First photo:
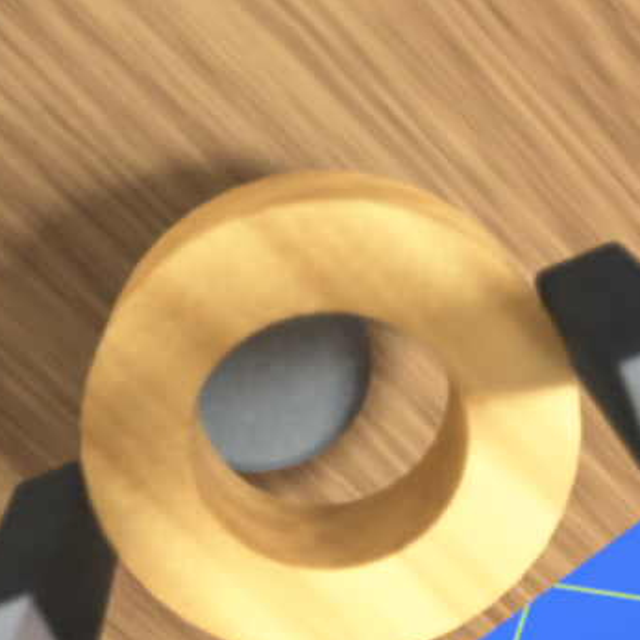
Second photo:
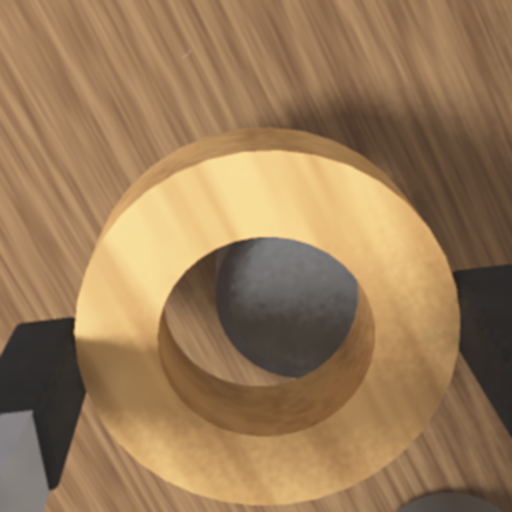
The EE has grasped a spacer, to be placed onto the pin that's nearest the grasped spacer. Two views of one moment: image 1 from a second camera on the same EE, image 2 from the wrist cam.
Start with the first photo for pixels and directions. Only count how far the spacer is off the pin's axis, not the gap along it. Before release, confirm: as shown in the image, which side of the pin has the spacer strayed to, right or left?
Right

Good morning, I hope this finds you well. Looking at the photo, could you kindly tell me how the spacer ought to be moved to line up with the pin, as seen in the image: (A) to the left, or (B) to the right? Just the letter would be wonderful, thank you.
A

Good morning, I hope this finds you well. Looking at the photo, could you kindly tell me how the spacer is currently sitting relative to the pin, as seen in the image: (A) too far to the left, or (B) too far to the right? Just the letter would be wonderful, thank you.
B

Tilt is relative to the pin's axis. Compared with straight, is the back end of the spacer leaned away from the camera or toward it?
Toward the camera

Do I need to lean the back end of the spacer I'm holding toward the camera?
No.
